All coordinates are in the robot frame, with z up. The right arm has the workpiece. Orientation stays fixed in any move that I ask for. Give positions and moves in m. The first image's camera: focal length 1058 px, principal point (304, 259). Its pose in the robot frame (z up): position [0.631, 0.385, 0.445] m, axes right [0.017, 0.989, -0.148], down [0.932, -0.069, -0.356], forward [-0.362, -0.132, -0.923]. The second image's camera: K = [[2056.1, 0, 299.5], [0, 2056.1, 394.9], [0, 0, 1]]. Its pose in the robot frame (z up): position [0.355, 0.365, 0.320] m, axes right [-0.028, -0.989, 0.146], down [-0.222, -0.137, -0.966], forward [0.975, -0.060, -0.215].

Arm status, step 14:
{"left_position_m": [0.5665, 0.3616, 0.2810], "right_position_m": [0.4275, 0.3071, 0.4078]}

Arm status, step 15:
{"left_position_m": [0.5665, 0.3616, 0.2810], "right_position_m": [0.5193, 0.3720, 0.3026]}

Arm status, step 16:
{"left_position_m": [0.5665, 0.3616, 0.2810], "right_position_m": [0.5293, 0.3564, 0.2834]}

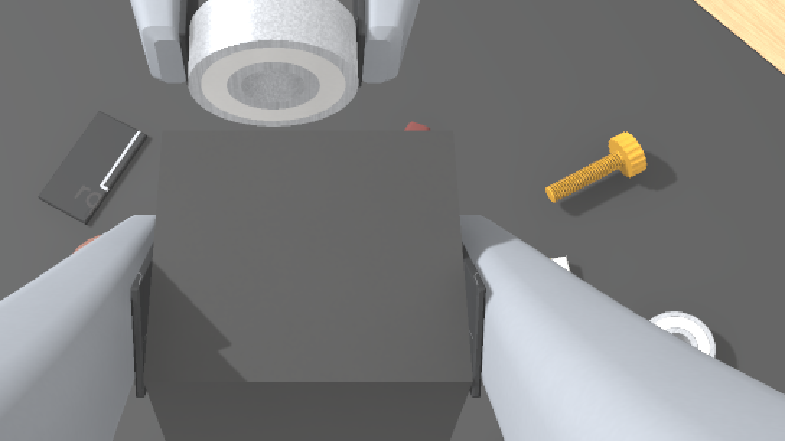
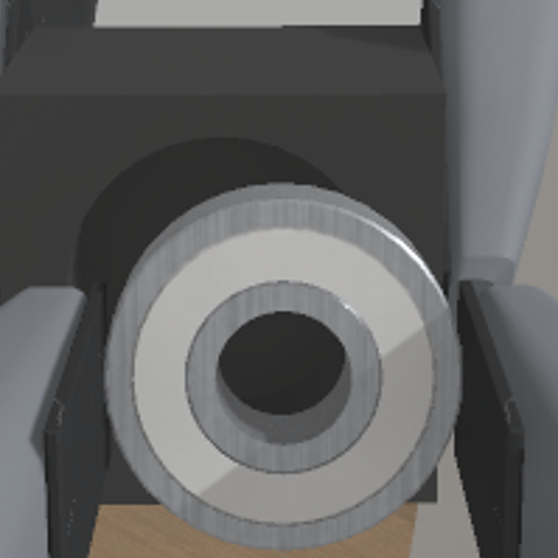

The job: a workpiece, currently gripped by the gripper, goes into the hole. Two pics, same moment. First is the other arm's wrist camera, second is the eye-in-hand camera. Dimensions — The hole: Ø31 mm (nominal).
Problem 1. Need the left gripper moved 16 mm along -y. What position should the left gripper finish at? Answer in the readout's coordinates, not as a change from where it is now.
[0.5665, 0.3456, 0.2810]
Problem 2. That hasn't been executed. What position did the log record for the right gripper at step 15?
[0.5193, 0.3720, 0.3026]
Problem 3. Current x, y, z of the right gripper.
[0.5293, 0.3564, 0.2834]
